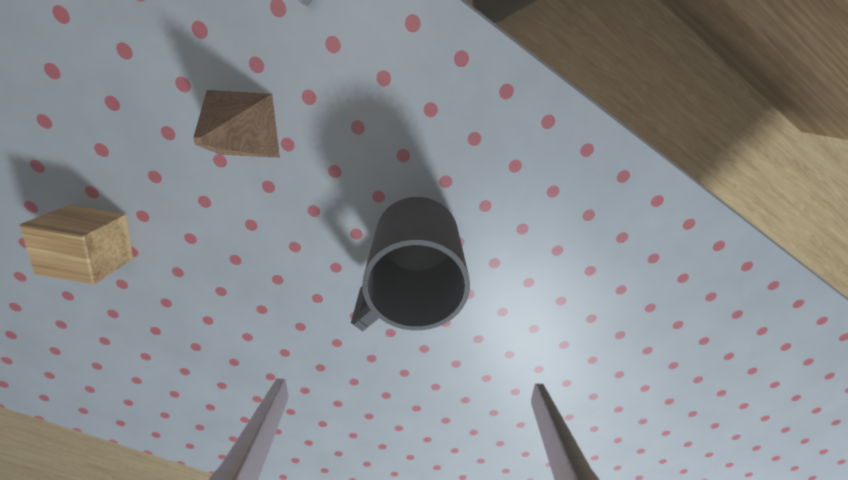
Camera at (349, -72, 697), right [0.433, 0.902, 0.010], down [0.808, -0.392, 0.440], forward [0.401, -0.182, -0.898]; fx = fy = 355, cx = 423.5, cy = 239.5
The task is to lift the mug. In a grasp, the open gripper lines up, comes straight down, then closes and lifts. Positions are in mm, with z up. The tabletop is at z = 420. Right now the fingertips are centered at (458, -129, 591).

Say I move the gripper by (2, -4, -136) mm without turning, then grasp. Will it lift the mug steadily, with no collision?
Yes.
